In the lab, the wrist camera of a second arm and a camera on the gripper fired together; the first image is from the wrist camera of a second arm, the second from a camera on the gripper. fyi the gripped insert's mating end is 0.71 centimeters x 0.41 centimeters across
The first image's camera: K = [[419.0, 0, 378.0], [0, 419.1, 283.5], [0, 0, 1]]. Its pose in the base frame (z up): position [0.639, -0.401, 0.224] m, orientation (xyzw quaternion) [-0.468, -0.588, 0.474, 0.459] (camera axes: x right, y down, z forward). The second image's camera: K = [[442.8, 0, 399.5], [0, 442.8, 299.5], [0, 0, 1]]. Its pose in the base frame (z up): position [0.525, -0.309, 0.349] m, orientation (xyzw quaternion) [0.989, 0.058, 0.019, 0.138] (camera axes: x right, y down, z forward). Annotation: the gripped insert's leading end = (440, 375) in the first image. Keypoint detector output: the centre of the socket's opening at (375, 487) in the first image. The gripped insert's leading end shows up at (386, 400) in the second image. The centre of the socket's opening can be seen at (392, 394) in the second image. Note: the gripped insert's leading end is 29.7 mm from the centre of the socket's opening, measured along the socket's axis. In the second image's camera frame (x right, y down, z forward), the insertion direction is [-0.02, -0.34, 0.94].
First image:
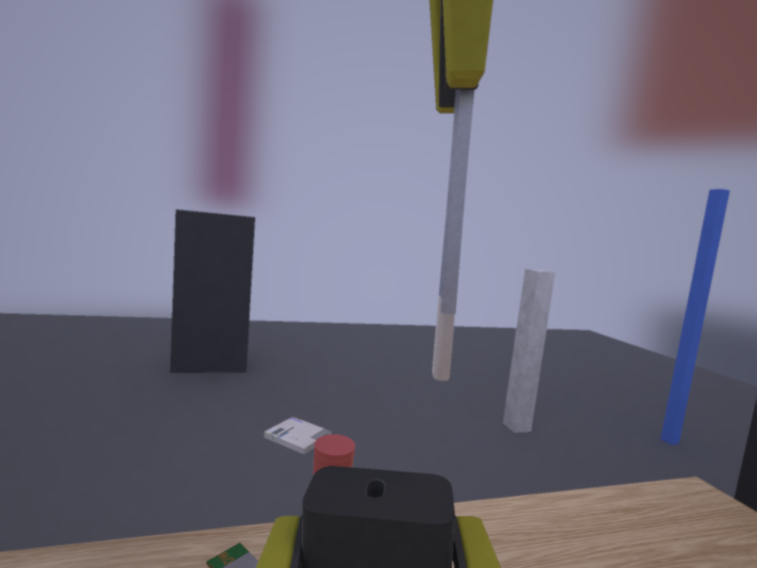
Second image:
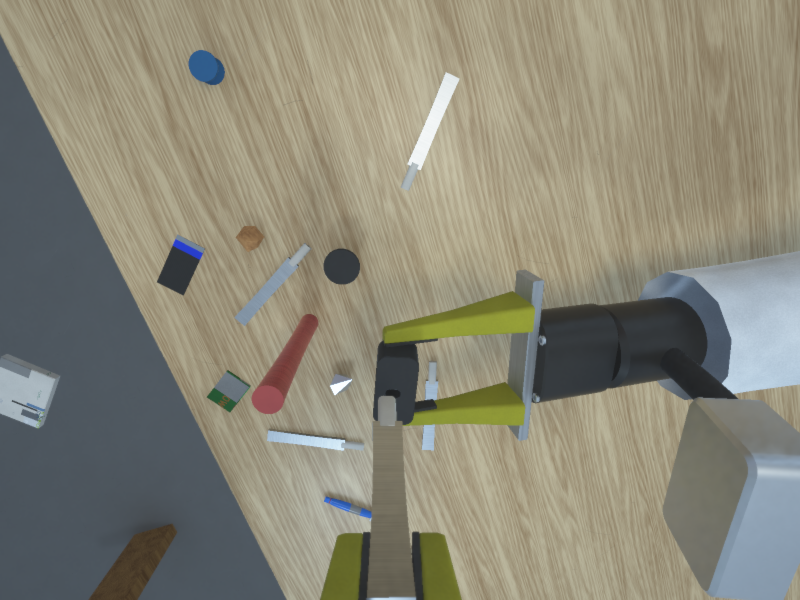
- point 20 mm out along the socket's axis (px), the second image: (393, 418)
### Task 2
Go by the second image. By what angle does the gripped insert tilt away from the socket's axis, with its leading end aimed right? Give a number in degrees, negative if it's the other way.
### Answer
-1
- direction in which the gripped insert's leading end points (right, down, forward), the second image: [-0.04, -0.31, 0.95]
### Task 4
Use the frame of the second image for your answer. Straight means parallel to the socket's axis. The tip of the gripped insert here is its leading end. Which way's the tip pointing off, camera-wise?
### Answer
Away from the camera.
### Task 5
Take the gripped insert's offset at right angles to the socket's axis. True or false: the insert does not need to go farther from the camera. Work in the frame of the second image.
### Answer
False
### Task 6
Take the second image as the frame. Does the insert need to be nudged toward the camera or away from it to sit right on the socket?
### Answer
Away from it
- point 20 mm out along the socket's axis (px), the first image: (377, 414)
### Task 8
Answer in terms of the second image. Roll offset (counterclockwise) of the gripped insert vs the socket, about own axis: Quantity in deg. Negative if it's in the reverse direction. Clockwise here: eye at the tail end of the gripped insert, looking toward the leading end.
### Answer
3
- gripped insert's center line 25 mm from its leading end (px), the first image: (448, 279)
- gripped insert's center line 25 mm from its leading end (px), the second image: (387, 437)
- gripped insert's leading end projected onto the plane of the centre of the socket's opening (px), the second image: (387, 364)
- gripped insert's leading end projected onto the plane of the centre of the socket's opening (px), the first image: (435, 484)
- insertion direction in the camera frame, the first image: [-0.02, 0.99, 0.12]
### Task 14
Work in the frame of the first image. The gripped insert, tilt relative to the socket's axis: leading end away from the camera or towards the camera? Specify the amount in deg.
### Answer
1° away
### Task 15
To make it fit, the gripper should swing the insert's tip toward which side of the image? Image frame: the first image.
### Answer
Right
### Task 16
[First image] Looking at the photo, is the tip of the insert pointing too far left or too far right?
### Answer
It's pointing too far left.
